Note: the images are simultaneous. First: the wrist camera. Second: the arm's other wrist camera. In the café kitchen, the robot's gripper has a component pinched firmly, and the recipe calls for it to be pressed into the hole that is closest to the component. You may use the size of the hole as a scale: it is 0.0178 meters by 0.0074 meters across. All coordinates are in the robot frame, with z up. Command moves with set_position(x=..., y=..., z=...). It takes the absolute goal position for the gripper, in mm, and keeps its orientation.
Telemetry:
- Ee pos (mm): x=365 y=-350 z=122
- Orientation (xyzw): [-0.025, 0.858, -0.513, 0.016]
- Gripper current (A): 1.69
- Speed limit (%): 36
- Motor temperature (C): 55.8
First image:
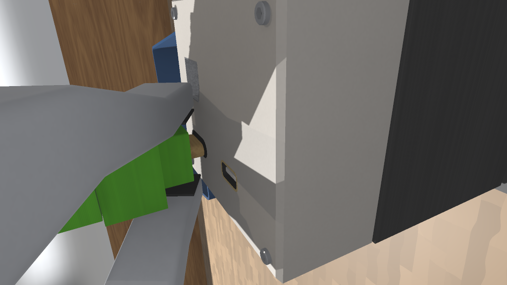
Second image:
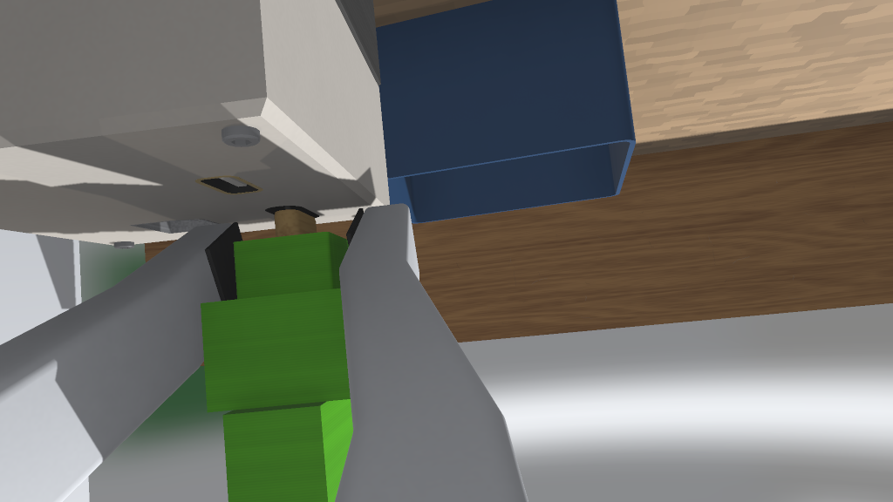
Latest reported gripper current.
1.69 A
